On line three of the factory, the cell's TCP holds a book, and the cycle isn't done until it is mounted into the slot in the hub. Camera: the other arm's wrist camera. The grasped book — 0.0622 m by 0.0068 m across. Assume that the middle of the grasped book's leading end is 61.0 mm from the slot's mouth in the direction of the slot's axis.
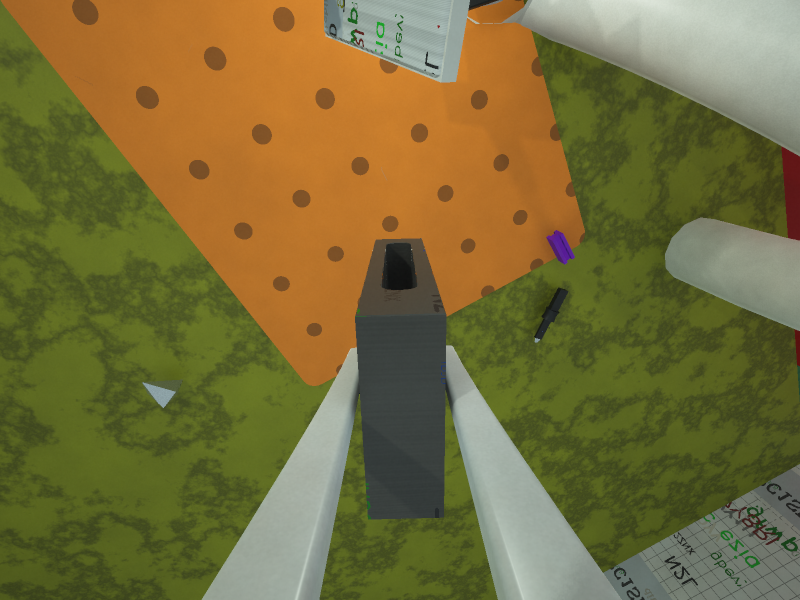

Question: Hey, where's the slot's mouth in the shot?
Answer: [398, 260]

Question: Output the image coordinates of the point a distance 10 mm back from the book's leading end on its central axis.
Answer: [383, 13]

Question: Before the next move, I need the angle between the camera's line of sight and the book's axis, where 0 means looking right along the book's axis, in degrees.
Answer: 81.1

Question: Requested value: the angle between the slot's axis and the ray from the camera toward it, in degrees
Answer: 76.7

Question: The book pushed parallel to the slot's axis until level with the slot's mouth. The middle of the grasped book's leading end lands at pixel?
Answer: [387, 260]

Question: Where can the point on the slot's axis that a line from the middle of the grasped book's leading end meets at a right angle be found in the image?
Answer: [393, 54]

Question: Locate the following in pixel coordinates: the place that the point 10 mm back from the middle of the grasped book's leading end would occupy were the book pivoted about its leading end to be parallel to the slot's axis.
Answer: [378, 15]

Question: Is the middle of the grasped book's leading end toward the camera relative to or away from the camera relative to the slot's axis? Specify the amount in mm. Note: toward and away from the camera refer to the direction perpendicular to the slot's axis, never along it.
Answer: 1 mm away

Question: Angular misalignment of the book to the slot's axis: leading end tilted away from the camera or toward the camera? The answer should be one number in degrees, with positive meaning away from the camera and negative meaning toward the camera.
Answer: 20.9

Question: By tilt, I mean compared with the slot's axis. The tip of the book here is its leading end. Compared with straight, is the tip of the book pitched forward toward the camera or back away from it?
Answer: The tip is pitched back away from the camera.

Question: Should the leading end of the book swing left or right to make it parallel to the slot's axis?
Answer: Right

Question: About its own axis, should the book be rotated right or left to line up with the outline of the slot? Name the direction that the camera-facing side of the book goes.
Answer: Left

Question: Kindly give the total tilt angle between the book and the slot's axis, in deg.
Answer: 22.0
